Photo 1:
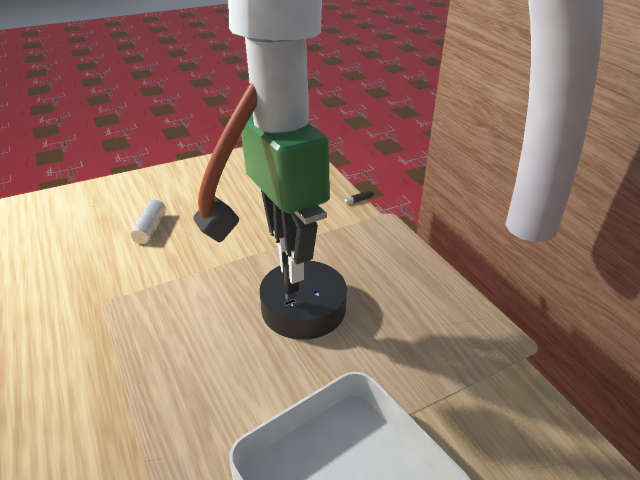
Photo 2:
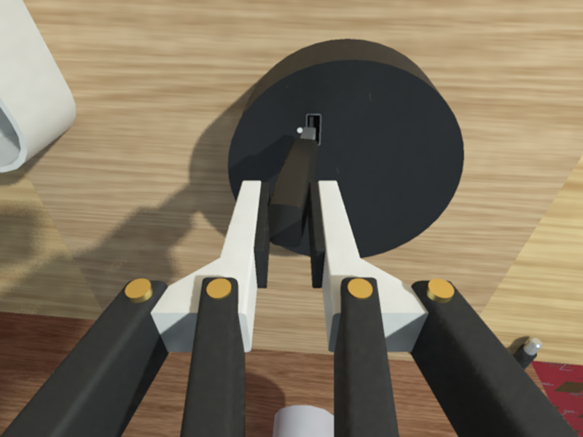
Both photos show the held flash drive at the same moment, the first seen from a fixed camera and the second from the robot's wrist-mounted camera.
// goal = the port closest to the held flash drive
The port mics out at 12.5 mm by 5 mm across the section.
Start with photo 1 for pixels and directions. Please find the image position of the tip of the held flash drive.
(291, 297)
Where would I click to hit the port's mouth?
(289, 302)
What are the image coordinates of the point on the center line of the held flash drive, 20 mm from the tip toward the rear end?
(291, 285)
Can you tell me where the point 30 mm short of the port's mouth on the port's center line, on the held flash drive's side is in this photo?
(289, 282)
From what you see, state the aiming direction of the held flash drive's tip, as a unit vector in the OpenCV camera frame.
[-0.05, 0.73, 0.68]
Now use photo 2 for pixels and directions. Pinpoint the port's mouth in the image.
(313, 130)
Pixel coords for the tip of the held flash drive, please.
(308, 142)
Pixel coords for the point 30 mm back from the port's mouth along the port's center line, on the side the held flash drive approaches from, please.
(311, 170)
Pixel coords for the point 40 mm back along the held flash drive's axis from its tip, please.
(290, 205)
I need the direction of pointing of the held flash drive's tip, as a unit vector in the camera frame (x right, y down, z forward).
[0.17, -0.62, 0.76]
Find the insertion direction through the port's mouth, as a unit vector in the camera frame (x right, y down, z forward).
[0.07, -0.63, 0.77]
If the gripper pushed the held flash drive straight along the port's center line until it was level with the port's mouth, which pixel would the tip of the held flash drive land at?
(309, 132)
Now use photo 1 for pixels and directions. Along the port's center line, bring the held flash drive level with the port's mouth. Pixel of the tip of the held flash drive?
(291, 302)
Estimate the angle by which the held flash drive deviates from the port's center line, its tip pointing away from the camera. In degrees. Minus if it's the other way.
6
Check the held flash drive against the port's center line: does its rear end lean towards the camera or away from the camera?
Towards
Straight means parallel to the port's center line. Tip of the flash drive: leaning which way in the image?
Left
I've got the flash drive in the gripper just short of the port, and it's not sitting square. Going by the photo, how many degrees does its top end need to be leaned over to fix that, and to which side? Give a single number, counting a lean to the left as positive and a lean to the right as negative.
2°
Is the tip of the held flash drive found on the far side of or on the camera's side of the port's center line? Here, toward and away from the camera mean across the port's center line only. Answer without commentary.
Camera's side
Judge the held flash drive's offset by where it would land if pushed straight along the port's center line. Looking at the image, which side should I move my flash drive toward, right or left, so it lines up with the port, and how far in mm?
Left, 1.6 mm
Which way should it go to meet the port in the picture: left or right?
Left
